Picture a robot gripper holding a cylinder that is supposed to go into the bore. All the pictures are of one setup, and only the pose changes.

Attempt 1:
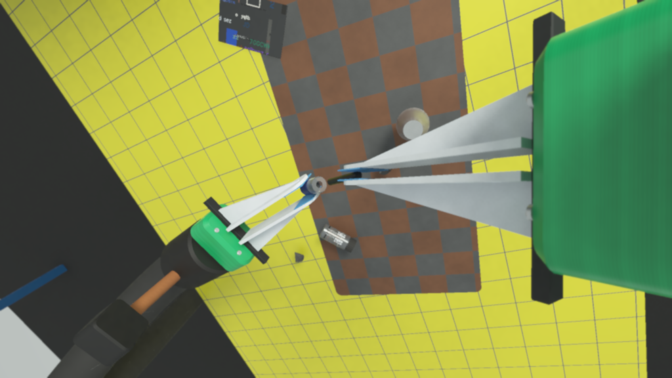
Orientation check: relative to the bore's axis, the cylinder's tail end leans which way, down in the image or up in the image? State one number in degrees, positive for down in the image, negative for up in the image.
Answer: 0
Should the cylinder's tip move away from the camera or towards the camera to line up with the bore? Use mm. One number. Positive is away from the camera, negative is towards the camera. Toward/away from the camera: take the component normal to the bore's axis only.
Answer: -0.2

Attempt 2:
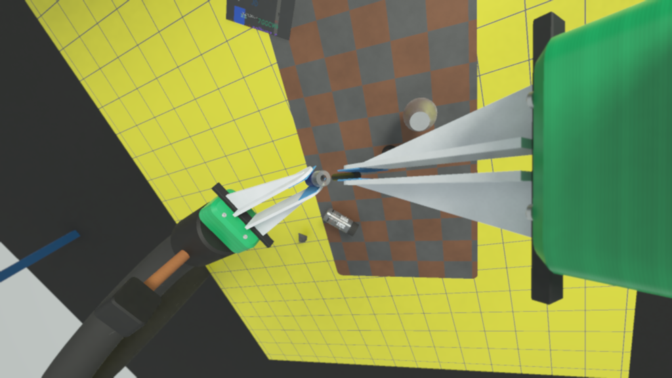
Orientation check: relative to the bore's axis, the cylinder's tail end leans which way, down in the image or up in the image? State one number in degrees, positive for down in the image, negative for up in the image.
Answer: 0
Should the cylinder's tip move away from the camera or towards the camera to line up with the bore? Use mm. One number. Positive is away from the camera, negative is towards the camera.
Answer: 2.0

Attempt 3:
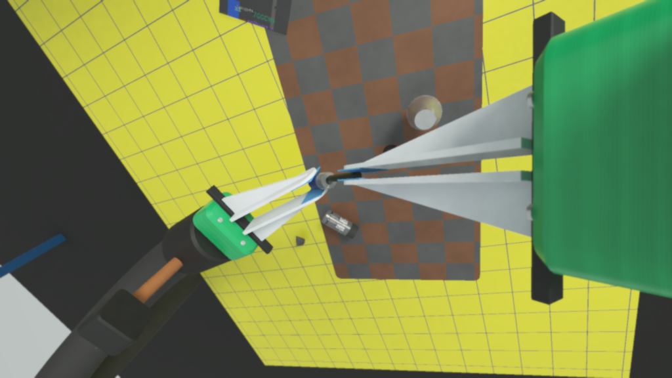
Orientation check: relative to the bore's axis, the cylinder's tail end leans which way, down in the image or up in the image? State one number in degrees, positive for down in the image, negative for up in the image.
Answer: -1
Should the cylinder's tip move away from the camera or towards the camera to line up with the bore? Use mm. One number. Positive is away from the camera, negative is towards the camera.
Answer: 1.5

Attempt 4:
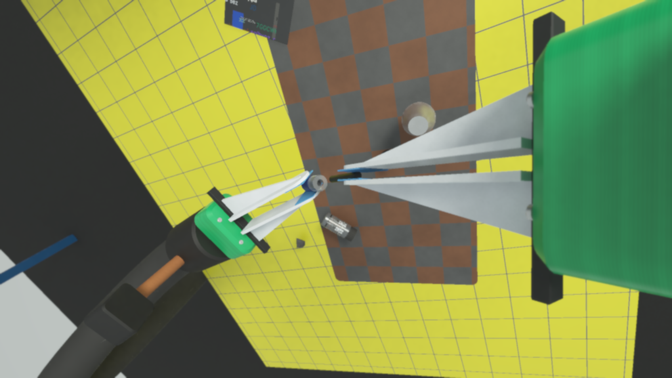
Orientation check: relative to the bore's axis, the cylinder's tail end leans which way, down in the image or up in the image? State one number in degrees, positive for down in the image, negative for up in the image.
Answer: -1
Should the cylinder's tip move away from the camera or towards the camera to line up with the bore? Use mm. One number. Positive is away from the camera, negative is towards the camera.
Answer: -0.4

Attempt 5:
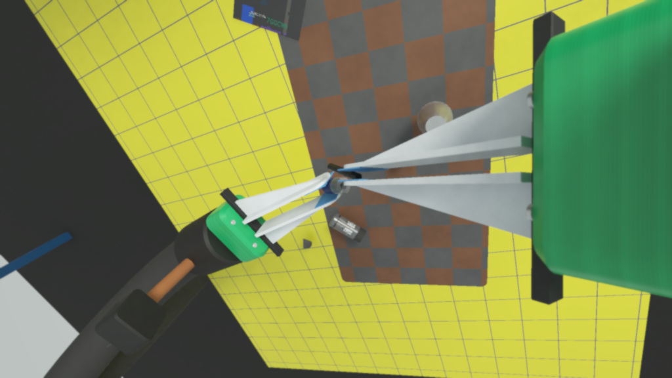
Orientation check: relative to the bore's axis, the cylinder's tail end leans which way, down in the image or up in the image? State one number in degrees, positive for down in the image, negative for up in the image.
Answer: 15
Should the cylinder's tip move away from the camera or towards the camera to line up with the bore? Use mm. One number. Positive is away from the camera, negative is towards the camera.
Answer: 12.3

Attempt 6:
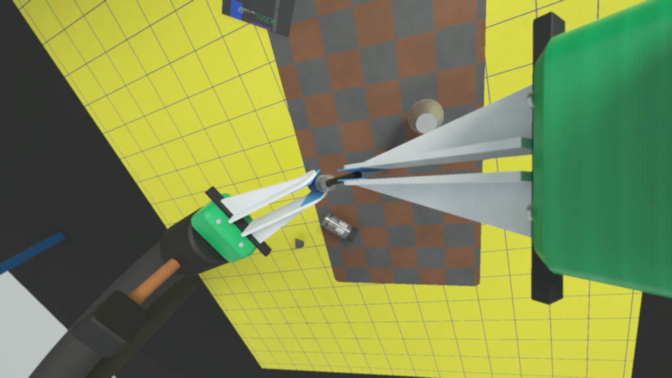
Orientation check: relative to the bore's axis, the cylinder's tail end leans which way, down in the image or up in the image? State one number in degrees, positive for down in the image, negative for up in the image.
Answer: -6
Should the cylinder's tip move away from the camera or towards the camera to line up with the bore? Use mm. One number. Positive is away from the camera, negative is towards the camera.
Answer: 0.9
